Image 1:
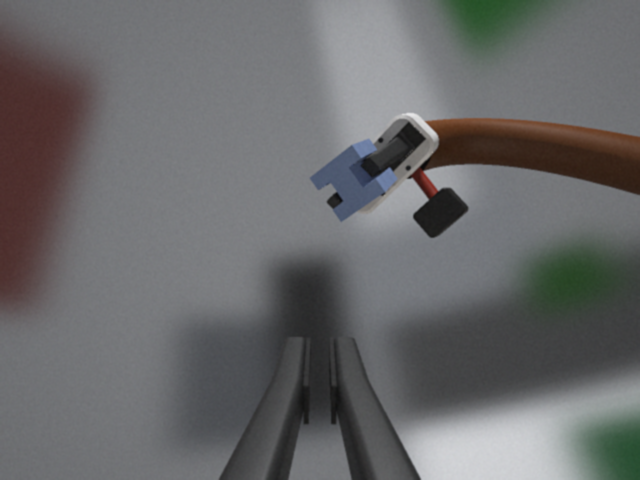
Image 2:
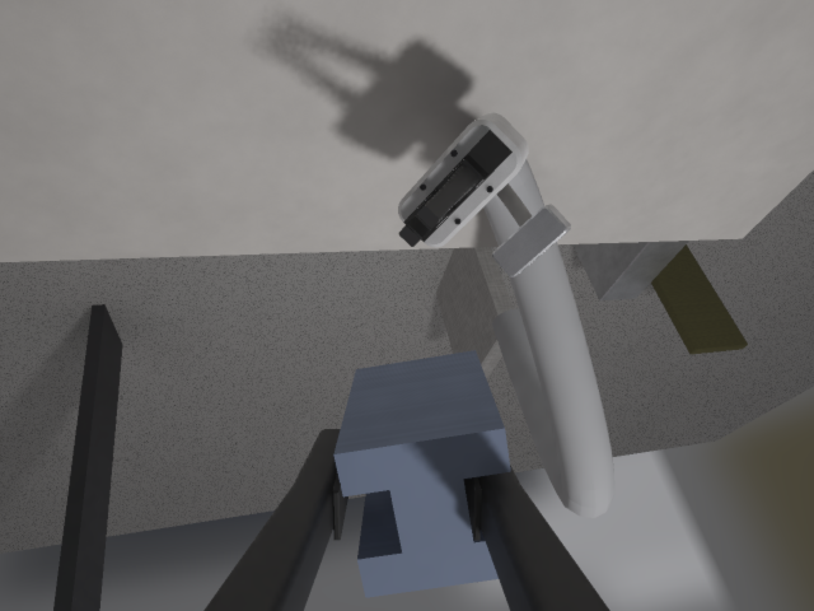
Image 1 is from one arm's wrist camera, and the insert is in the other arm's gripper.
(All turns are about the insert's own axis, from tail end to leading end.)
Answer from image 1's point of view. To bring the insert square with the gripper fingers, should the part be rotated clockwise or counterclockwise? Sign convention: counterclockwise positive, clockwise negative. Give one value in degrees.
10

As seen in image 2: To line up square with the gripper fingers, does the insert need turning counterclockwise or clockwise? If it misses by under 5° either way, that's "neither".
clockwise

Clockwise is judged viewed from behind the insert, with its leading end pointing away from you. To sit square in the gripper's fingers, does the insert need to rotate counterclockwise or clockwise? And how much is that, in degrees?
clockwise, 10°
